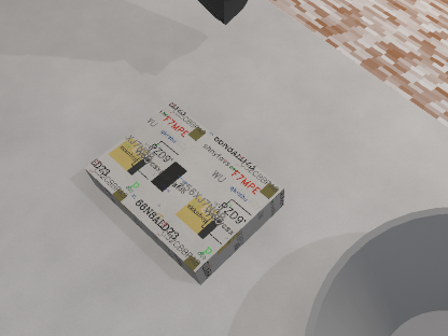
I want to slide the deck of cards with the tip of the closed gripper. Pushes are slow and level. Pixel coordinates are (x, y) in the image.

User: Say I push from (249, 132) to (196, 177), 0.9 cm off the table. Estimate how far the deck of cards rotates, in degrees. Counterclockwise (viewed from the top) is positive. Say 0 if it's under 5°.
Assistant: 0
